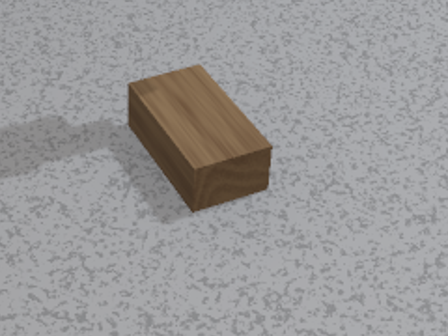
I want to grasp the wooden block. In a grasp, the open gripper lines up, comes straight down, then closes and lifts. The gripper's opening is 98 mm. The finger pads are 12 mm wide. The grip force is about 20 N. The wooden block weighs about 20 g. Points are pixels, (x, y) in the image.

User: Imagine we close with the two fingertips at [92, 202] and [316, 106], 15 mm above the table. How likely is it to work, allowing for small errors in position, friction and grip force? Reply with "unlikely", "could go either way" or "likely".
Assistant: likely
